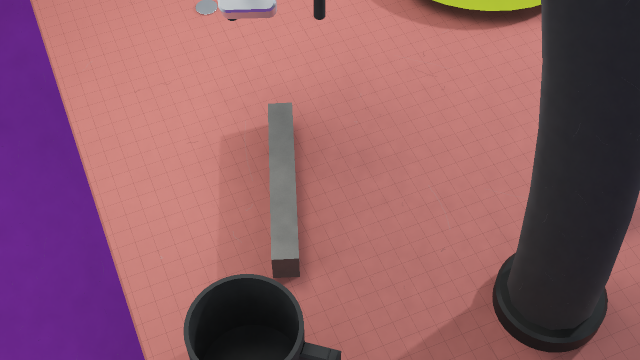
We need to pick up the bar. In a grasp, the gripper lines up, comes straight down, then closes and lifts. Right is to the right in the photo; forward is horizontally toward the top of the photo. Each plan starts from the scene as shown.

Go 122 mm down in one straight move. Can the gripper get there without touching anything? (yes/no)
yes

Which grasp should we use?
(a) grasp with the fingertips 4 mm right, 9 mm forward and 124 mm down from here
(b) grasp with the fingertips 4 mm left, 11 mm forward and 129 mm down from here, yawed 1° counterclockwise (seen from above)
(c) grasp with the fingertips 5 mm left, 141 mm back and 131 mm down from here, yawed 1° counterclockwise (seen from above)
(c)

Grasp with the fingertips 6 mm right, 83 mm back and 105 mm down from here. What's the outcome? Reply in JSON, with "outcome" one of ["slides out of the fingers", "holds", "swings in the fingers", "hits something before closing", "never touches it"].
{"outcome": "never touches it"}
